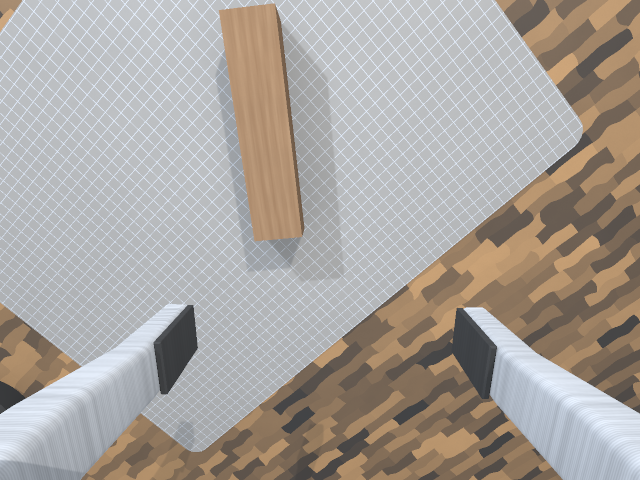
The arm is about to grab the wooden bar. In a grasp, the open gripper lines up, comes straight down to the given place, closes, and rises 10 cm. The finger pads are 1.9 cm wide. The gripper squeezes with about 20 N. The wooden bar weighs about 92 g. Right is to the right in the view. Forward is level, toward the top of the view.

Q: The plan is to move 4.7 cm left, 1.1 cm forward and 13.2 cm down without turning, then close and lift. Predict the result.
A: It's held firmly, and lifts cleanly.
